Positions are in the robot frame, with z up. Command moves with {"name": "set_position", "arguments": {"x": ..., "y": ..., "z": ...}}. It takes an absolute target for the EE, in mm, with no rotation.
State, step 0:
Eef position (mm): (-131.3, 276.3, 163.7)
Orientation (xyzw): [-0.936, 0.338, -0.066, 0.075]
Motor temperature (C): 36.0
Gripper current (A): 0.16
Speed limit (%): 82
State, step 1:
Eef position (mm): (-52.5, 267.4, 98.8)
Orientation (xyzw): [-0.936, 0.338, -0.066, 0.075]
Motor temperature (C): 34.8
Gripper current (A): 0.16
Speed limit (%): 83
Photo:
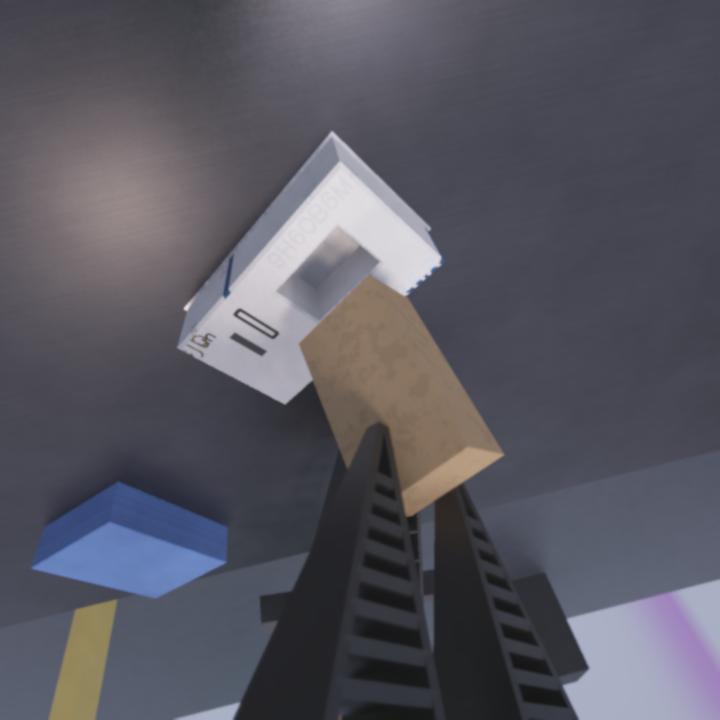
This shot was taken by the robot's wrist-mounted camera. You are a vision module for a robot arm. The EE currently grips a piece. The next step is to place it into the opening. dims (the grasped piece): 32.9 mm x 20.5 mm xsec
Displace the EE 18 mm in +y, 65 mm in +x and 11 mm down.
{"name": "set_position", "arguments": {"x": 12.5, "y": 285.4, "z": 87.8}}

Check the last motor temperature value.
34.8 C

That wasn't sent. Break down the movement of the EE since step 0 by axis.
(78.8, -8.9, -64.9)
